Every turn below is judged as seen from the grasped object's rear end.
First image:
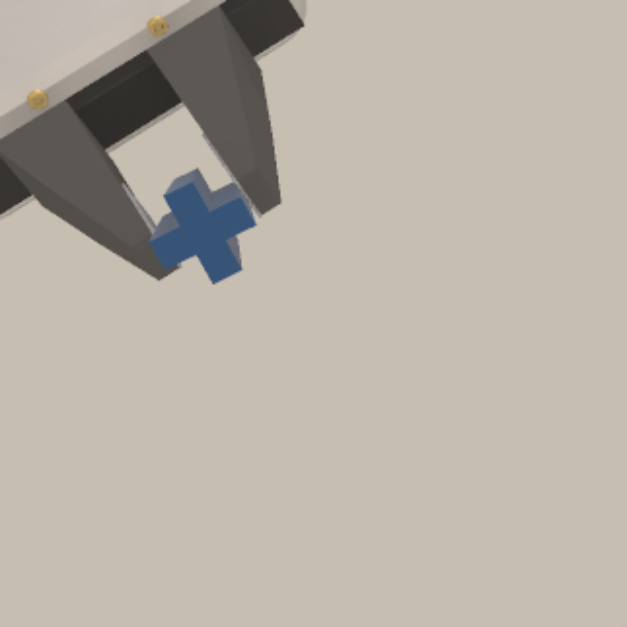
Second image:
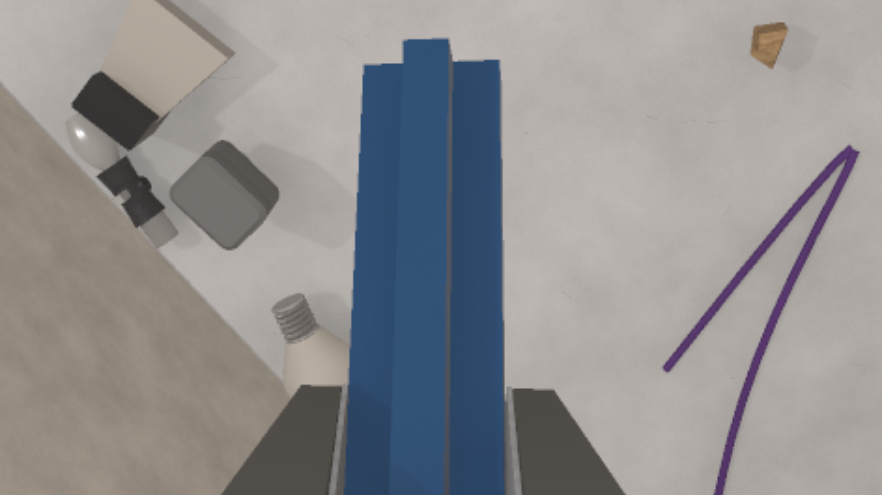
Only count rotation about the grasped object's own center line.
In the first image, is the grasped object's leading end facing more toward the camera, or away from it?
Toward
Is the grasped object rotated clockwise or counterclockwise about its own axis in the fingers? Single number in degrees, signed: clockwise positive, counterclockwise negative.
-6
